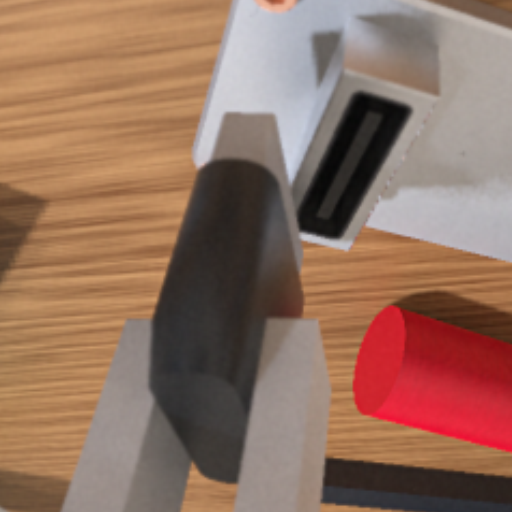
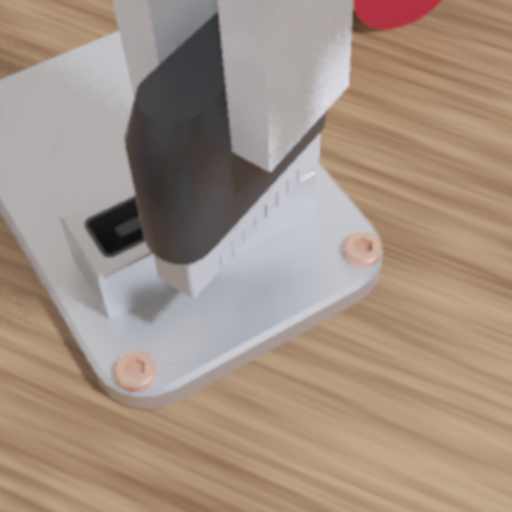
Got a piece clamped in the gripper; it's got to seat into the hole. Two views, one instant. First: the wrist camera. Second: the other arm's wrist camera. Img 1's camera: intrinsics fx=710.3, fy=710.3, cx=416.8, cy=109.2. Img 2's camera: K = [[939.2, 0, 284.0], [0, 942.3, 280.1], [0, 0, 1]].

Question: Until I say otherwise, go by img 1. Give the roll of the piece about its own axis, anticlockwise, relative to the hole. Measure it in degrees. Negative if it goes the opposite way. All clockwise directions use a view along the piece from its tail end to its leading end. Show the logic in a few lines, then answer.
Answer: Across its leading end, its midline runs from [243, 190] to [291, 190]
Matched to the hole, that would run from [243, 184] to [290, 196]
So it's rolled about 22° anticlockwise
Answer: 22

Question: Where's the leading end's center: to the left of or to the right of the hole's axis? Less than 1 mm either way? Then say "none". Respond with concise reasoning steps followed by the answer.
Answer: Leading end at [267, 190], hole at [346, 173]
Gap along the axis ≈ 4.3 mm
Pushed straight in, it lands at [271, 169]
Its miss has a component of 74.4 px to the left
Scale that way ≈ 6.29 px/mm
Offset = 74.4 / 6.29 = 11.8 mm
Answer: left

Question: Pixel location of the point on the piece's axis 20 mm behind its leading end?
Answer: [243, 305]

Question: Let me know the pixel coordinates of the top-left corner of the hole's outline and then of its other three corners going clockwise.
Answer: [357, 92], [410, 108], [337, 238], [293, 228]

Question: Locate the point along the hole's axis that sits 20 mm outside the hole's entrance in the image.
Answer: [334, 281]

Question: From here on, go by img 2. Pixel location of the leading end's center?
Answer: [241, 215]

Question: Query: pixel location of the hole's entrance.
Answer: [189, 194]

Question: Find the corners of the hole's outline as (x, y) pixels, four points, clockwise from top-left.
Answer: [85, 222], [265, 137], [290, 167], [107, 256]

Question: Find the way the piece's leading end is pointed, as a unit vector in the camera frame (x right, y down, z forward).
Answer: [0.00, 0.55, 0.84]

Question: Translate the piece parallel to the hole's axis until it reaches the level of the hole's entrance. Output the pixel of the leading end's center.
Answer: [242, 230]
